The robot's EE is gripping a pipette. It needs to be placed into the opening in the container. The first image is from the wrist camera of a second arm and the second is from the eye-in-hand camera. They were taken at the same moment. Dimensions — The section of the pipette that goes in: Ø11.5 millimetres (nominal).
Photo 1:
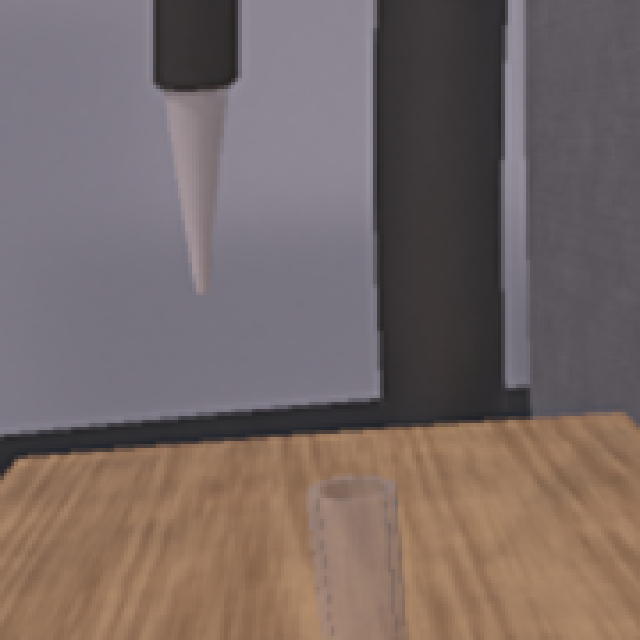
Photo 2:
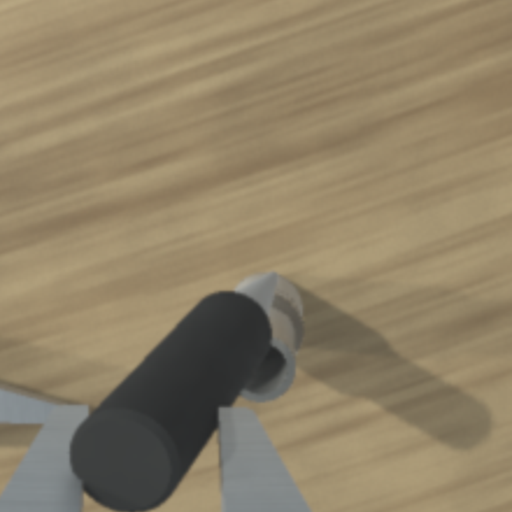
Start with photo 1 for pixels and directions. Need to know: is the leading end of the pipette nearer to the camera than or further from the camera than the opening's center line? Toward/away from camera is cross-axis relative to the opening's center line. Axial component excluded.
Further
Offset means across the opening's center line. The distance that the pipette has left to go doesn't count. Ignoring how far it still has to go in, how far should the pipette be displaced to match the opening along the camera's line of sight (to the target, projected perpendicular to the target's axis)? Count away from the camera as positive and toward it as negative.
-12.5 mm
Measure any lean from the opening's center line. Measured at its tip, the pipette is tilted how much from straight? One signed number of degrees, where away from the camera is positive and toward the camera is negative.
+12°
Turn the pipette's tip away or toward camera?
toward
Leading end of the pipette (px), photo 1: [202, 291]
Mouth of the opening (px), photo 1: [351, 488]
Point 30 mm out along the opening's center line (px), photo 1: [340, 322]
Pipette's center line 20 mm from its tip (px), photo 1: [198, 184]
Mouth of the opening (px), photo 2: [260, 368]
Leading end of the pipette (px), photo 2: [273, 277]
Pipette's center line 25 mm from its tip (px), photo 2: [246, 310]
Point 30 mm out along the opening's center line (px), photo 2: [258, 400]
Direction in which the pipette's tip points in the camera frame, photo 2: [0.29, -0.03, 0.96]
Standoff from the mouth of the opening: 35.6 mm
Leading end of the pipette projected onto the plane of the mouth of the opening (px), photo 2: [274, 253]
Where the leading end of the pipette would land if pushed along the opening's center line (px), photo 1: [219, 482]
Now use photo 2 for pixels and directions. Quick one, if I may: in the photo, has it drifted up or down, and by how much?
Up, 27.1 mm
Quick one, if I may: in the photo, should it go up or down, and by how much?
Down, 27.1 mm
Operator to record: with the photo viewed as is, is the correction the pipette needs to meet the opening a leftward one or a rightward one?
Leftward
